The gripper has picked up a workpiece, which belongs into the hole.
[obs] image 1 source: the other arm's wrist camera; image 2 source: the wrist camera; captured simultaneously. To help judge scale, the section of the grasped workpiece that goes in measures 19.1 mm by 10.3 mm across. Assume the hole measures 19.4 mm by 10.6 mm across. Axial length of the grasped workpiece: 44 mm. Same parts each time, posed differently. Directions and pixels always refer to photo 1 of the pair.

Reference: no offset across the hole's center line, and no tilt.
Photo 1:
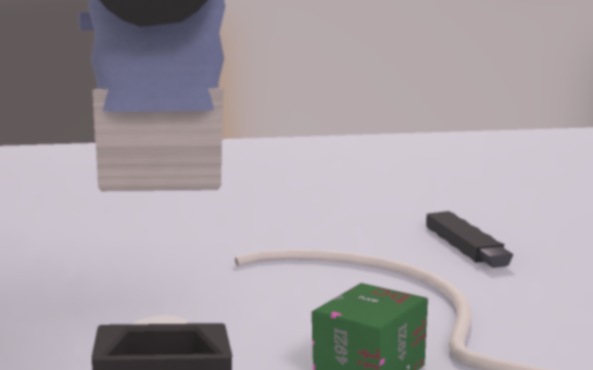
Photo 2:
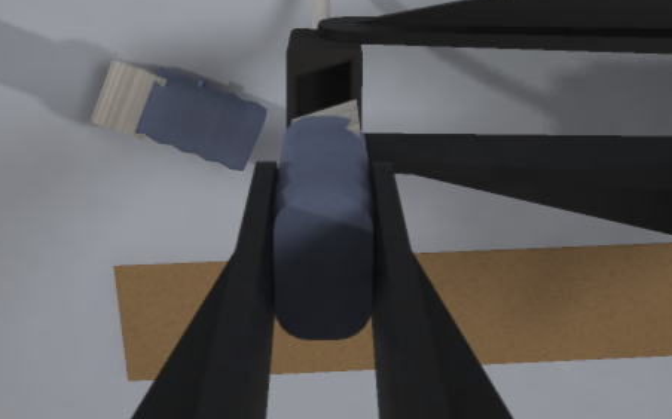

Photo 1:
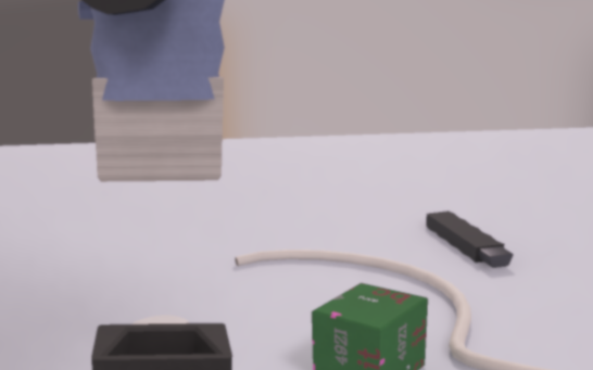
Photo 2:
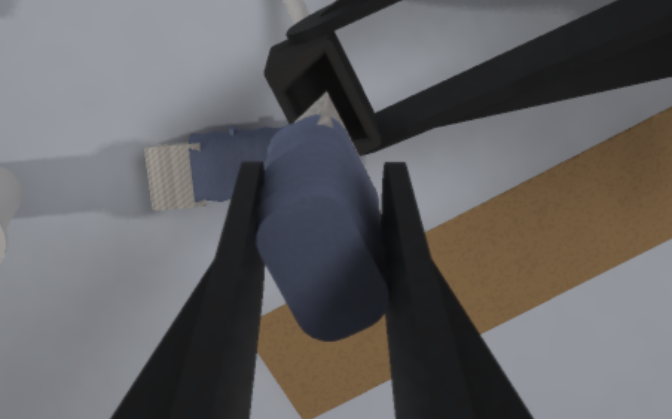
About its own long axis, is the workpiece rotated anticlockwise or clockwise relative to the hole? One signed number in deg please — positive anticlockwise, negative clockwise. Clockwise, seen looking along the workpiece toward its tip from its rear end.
0
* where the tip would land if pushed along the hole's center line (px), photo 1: (161, 340)

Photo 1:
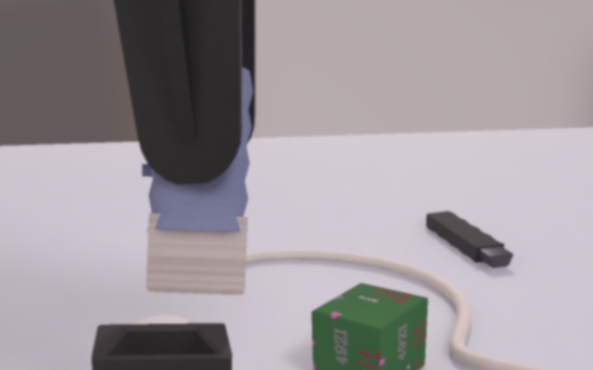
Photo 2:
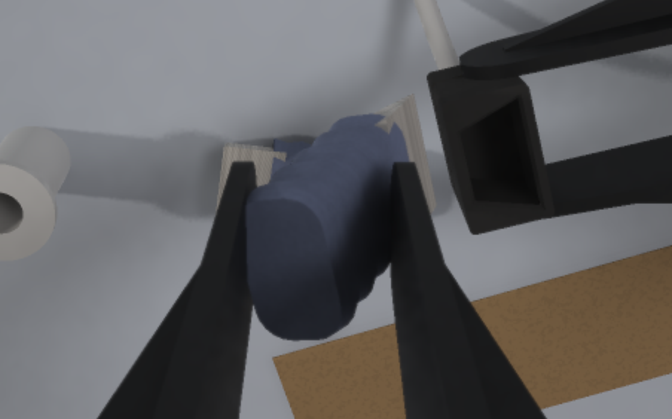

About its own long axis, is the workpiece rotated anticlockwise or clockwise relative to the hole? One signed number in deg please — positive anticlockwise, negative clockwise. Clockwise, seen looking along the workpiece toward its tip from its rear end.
-1
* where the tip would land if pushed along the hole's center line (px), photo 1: (194, 305)
